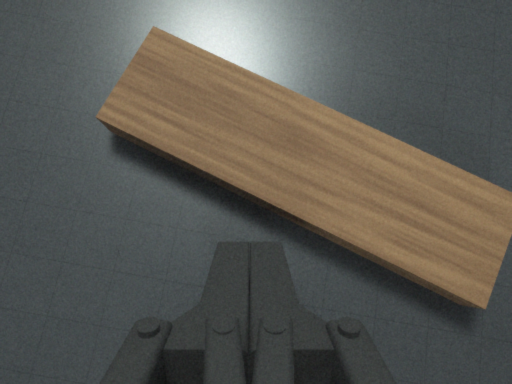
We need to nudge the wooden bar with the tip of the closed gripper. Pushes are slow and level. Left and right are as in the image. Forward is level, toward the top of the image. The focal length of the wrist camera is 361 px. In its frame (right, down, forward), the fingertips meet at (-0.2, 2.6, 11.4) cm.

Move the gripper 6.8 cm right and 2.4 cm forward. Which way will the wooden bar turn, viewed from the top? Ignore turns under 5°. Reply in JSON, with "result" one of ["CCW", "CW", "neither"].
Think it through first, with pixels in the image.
The push goes from (249, 274) to (453, 200).
In the image, it goes mostly right.
The center of mass is at (304, 162).
The push's line passes below the center of mass.
Pushing right, below the center of mass, turns it counterclockwise.
Answer: {"result": "CCW"}
